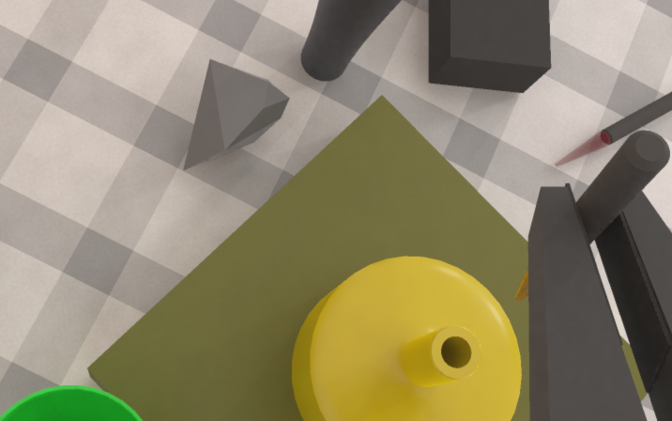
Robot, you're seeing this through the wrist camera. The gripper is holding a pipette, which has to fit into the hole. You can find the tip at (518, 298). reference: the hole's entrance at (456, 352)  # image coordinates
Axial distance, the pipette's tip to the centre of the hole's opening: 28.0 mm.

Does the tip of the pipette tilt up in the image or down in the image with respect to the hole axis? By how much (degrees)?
Down, 9 degrees
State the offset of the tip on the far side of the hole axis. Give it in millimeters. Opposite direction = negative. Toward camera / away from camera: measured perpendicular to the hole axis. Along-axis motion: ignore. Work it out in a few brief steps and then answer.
Tip at (518, 298), hole at (456, 352)
Gap along the axis ≈ 28.0 mm
Pushed straight in, it lands at (466, 318)
Its miss has a component of 21.0 px away from the camera
Scale that way ≈ 4.25 px/mm
Offset = 21.0 / 4.25 = 4.9 mm
So: 4.9
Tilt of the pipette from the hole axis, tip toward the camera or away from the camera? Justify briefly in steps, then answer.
Tip at (518, 298)
50 mm back along its center line: (600, 203)
If it were straight, that would be at (663, 240)
The difference has a component of 39.3 px toward the camera
At about 6.25 px/mm, that's 39.3 / 6.25 = 6.3 mm
Its back end leans asin(6.3 / 50) = 7° that way, so its tip points away from the camera
So: Away
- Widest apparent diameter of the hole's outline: 32 px
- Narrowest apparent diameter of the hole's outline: 30 px
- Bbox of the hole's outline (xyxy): [441, 336, 471, 368]
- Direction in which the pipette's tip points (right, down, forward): [0.00, 0.34, 0.94]
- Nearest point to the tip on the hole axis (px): (507, 336)
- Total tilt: 12 degrees
